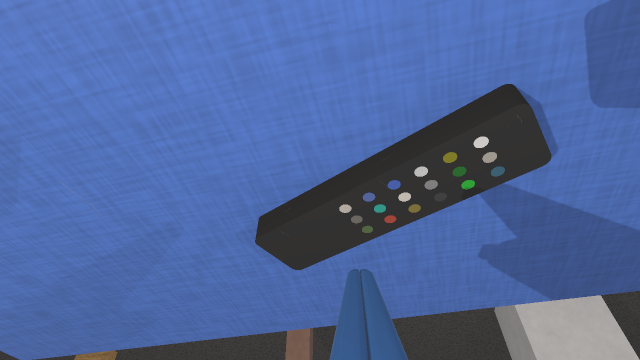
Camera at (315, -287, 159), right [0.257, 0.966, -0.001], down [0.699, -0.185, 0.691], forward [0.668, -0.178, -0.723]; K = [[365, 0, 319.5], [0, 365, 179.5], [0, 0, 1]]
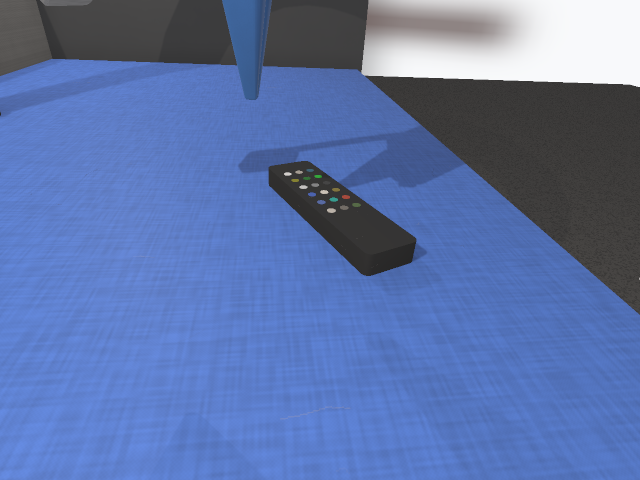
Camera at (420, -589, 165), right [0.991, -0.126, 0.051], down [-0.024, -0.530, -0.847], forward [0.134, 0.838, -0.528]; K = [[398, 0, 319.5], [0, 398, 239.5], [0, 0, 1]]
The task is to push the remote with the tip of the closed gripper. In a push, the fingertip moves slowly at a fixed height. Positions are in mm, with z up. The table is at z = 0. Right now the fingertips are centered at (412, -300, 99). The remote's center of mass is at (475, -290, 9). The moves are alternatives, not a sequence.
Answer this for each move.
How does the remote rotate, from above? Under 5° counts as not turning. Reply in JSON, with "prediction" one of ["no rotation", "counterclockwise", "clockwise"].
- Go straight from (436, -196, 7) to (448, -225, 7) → {"prediction": "no rotation"}
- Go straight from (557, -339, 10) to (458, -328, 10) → {"prediction": "clockwise"}
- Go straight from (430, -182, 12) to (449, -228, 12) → {"prediction": "no rotation"}
